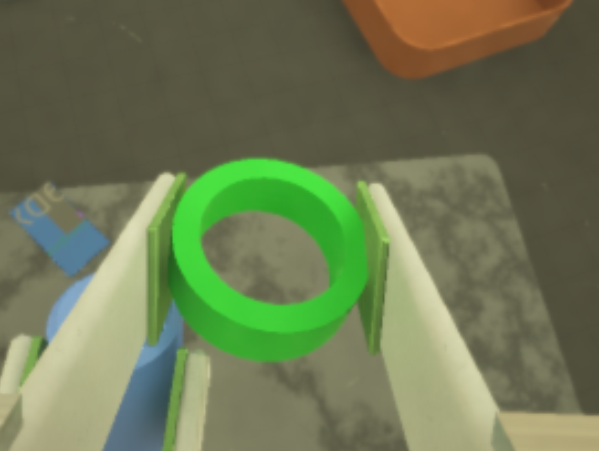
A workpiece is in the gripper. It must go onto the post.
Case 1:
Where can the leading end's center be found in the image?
(262, 268)

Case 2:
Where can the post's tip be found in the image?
(115, 309)

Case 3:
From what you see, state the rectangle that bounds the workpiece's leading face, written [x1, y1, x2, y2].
[166, 193, 352, 362]

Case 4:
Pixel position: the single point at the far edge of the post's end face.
(120, 267)

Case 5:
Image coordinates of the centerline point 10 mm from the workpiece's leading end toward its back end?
(274, 235)

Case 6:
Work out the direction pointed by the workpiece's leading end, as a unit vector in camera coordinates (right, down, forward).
[-0.23, 0.71, 0.66]

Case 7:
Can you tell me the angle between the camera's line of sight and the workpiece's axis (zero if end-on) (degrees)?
33°

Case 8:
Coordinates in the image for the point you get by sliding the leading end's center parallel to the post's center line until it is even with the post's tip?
(258, 308)

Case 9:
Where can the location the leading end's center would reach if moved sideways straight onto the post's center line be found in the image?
(111, 268)

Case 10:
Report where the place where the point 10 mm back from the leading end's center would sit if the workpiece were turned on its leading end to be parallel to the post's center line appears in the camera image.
(265, 226)

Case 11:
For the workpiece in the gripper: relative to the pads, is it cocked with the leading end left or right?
Left

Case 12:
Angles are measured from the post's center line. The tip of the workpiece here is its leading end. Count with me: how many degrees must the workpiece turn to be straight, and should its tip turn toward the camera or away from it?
12 degrees, toward the camera.

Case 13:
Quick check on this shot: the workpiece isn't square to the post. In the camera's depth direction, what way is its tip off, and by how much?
Away from the camera, 12°

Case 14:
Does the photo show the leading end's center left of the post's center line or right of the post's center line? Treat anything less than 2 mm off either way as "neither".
Right

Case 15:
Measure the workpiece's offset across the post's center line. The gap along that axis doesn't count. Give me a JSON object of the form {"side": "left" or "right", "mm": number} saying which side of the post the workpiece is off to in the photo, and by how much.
{"side": "right", "mm": 25.7}

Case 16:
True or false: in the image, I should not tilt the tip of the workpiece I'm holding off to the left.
True
